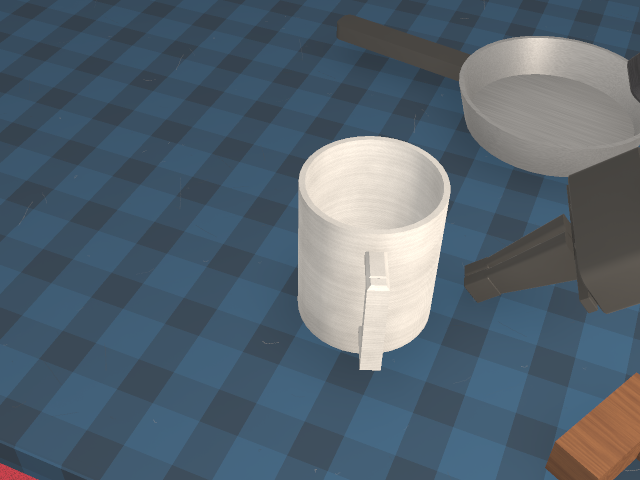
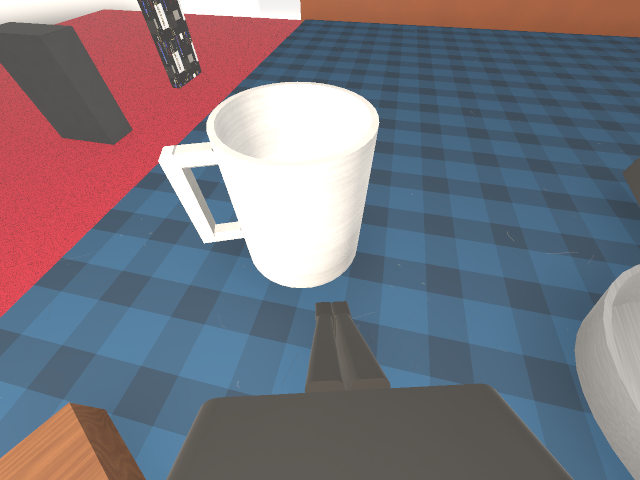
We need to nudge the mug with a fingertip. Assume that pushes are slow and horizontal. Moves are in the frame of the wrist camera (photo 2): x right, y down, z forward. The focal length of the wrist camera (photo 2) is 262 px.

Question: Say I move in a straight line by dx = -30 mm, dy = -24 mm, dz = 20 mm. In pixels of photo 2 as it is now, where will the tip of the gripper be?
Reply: (286, 271)

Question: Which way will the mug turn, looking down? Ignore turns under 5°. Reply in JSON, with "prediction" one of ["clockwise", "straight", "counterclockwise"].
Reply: {"prediction": "clockwise"}

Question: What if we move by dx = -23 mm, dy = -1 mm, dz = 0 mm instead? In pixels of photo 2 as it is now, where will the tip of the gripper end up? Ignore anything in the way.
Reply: (293, 314)

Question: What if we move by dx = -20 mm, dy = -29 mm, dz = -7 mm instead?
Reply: (298, 268)

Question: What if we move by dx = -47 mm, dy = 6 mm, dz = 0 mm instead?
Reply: (255, 325)

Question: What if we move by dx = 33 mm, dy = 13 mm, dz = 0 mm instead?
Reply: (385, 335)

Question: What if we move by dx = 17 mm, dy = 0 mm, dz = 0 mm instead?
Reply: (358, 314)
